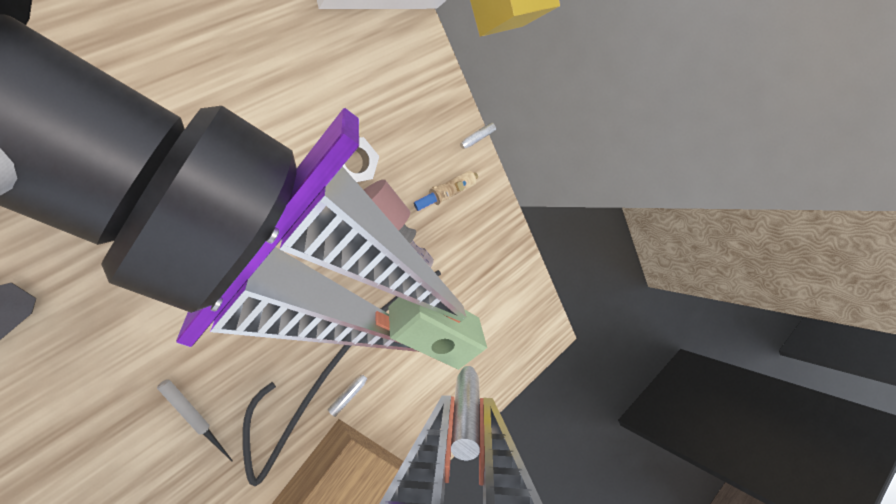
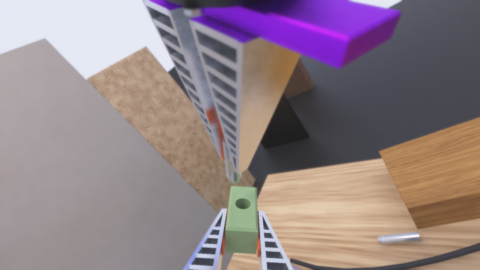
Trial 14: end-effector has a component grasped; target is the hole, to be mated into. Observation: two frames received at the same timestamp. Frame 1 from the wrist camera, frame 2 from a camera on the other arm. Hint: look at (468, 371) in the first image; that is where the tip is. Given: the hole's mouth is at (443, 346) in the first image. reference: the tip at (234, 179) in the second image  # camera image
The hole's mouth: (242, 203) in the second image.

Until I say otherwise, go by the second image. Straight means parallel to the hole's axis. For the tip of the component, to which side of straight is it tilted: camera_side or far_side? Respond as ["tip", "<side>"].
["tip", "far_side"]
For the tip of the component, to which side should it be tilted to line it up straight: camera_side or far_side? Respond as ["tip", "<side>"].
["tip", "camera_side"]
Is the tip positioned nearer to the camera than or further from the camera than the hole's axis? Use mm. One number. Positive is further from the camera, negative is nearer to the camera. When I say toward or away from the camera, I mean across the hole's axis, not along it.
5.9
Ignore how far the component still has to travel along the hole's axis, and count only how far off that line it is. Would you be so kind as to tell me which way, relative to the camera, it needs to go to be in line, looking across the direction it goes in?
Toward the camera
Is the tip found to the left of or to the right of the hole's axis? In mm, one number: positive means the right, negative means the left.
-5.8
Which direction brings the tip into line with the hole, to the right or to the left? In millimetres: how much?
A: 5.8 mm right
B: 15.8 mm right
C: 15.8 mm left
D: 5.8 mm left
A
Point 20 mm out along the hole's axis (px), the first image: (450, 387)
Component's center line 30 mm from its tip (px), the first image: (466, 429)
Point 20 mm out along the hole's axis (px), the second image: (244, 178)
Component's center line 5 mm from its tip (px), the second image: (234, 175)
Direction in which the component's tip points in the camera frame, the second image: [0.04, 0.71, 0.70]
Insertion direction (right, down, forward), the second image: [-0.03, 0.91, 0.42]
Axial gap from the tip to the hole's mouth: 14.2 mm
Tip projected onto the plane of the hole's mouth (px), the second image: (234, 197)
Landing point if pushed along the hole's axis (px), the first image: (462, 343)
